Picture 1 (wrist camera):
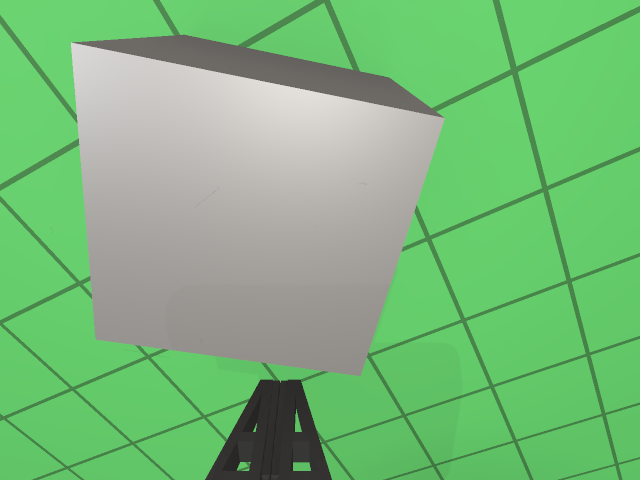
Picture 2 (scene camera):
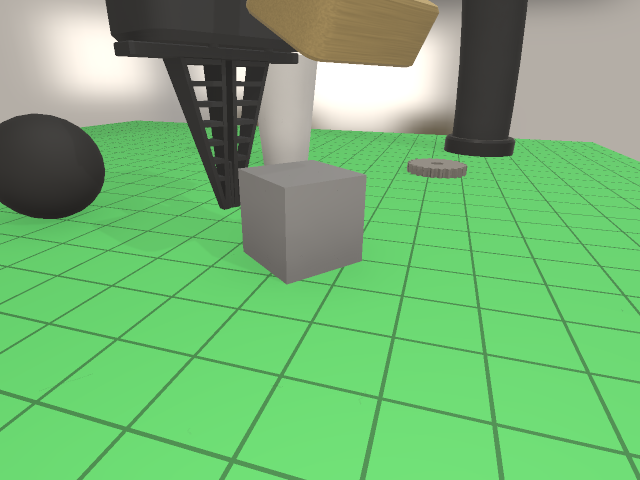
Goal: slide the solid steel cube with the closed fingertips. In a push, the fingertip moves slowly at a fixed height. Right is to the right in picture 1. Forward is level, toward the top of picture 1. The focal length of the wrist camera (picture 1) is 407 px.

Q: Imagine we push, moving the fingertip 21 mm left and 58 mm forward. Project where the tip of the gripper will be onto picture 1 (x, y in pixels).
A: (179, 204)

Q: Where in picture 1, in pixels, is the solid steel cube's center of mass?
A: (264, 189)

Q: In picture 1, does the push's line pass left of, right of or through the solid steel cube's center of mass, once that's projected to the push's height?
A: Left of it

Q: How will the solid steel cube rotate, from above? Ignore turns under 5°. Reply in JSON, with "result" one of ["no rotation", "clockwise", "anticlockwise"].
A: {"result": "clockwise"}

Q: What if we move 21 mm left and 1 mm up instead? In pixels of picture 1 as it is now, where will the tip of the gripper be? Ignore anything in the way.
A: (207, 389)

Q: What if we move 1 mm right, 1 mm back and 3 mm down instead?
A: (284, 378)

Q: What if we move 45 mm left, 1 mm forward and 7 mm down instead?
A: (138, 365)
